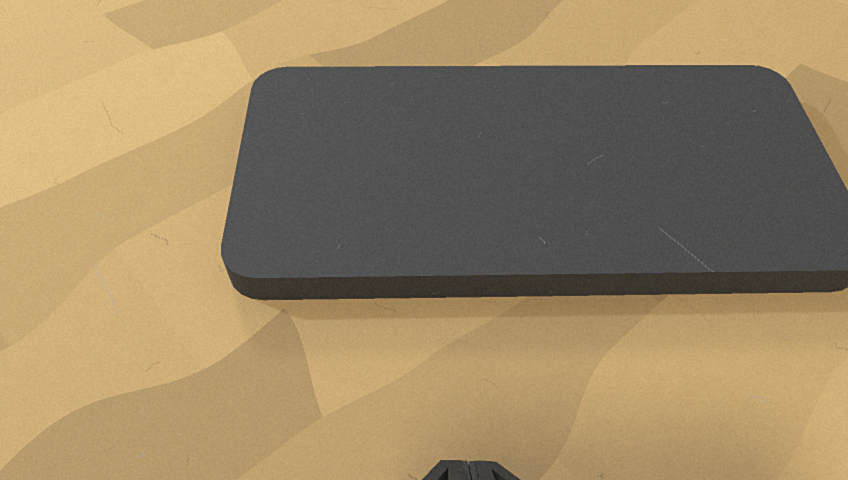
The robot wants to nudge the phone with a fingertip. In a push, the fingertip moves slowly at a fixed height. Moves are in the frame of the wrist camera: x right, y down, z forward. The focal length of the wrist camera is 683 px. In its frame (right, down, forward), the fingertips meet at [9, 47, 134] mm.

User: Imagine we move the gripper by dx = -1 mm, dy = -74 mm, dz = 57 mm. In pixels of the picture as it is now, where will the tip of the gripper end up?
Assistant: [449, 142]

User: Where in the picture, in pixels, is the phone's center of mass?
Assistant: [534, 168]

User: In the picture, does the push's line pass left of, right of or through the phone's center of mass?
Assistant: Left of it

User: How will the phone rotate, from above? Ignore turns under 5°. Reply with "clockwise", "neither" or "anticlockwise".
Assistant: clockwise
